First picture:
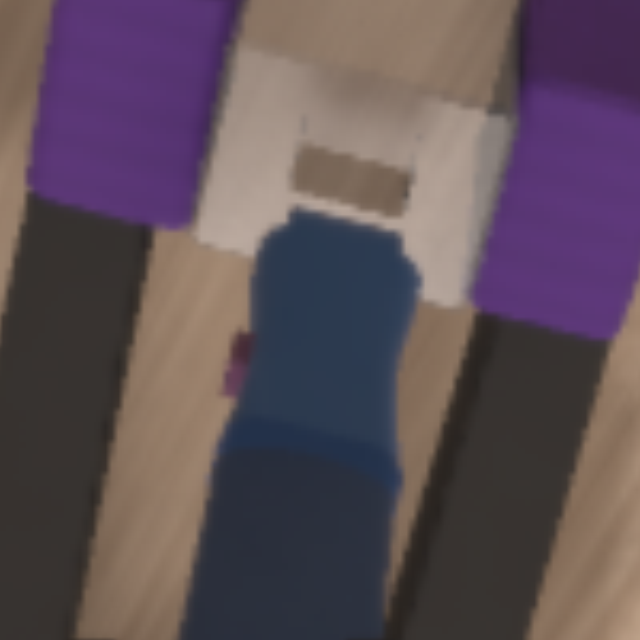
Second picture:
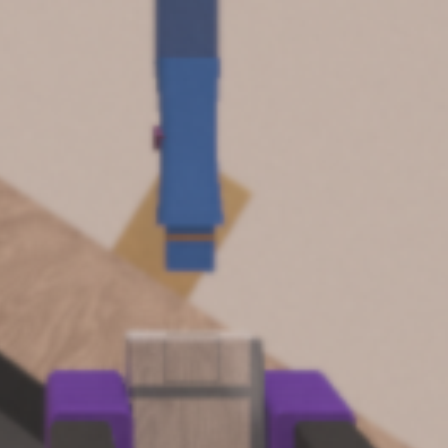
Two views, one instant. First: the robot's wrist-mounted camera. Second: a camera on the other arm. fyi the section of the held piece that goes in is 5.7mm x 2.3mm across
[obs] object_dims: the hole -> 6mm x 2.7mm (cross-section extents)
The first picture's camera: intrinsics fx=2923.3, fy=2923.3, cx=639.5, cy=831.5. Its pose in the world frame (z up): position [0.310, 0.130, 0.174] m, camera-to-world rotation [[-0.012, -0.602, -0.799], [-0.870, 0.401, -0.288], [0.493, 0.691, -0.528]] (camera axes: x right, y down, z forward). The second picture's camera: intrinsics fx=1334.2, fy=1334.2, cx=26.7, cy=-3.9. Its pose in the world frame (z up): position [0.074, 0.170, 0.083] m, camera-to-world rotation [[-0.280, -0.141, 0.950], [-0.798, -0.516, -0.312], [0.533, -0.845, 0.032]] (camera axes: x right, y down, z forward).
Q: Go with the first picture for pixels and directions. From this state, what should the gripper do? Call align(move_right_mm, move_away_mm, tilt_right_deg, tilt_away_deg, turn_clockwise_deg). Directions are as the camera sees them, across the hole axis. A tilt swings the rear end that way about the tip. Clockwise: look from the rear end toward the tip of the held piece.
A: align(0.0, 0.0, 0, 0, 0)
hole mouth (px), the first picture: (351, 181)
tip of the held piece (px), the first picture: (342, 239)
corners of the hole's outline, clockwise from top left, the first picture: (299, 142), (414, 172), (402, 219), (288, 190)
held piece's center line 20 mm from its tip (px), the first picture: (313, 429)
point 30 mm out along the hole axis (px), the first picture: (305, 460)
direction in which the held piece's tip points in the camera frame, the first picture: [-0.02, -0.58, 0.81]
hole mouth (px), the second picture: (191, 334)
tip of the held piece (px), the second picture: (190, 271)
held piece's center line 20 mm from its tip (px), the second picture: (187, 101)
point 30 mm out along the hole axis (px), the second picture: (186, 77)
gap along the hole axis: 7.1 mm
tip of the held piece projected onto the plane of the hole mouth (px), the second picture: (191, 334)
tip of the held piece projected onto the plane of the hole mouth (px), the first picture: (352, 181)
